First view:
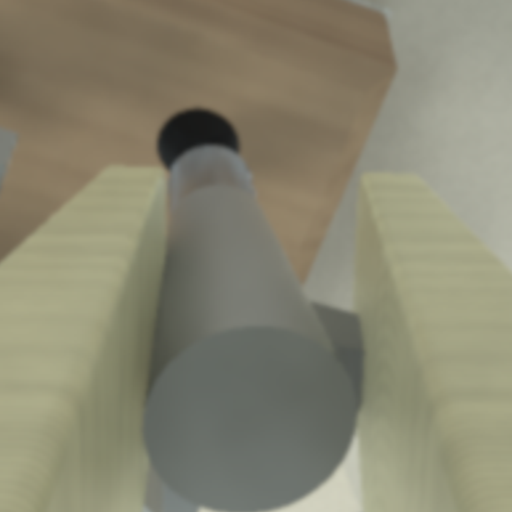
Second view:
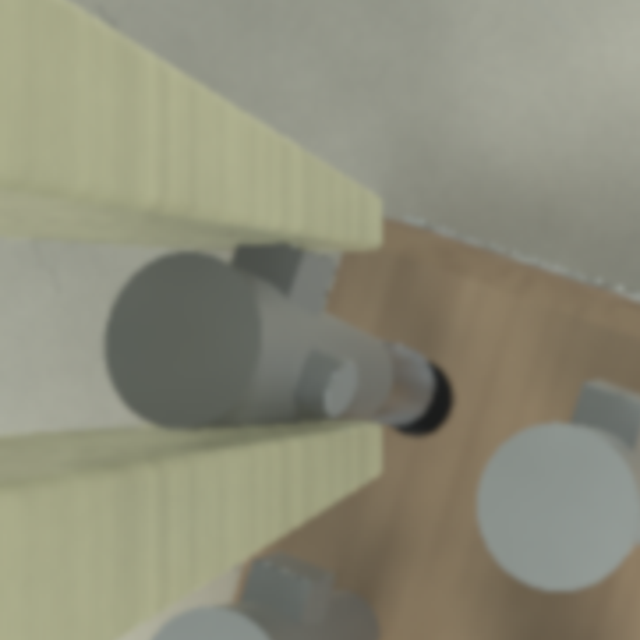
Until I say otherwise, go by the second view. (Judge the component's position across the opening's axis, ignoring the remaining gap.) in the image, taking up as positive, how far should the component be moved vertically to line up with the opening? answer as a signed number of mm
-1.1 mm

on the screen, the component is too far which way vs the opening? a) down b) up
b

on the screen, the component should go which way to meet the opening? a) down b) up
a

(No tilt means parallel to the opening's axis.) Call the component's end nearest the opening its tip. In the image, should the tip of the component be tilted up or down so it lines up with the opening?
up

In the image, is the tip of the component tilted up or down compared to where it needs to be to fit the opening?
down

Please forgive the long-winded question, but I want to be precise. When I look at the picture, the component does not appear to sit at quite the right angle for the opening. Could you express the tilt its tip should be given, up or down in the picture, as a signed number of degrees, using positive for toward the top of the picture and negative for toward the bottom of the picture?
+6.8°

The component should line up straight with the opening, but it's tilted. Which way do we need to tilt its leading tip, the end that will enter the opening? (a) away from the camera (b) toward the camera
a

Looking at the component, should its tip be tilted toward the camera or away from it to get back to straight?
away

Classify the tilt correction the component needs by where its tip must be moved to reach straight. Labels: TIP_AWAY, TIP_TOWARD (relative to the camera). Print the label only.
TIP_AWAY
